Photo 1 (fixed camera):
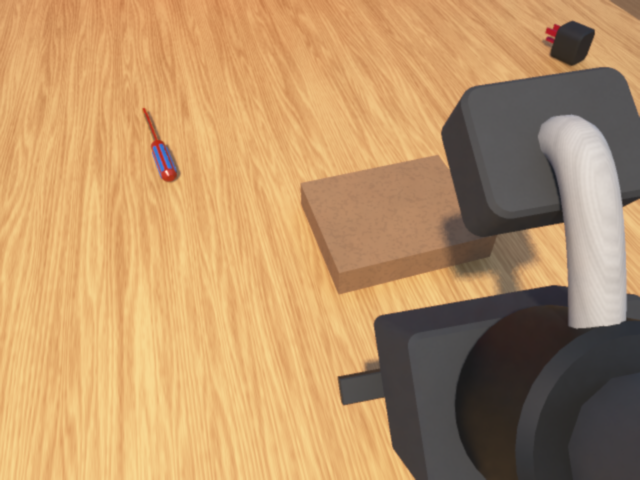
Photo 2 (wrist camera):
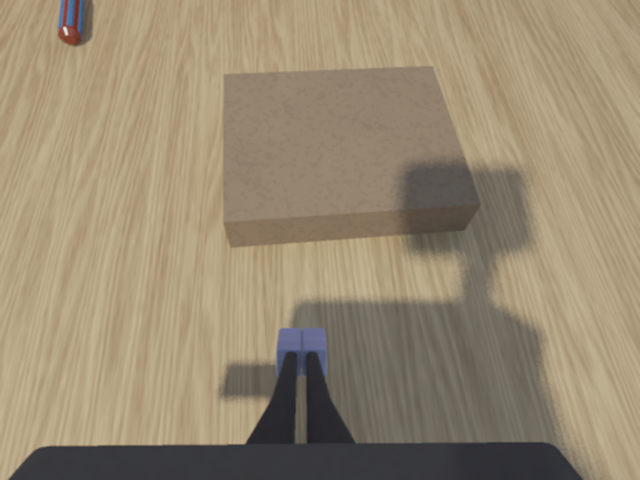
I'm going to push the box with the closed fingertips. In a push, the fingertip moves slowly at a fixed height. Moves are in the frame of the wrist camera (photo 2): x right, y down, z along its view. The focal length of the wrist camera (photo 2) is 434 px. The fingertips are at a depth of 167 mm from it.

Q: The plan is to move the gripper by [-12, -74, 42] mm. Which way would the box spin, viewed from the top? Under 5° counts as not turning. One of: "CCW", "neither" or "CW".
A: CW
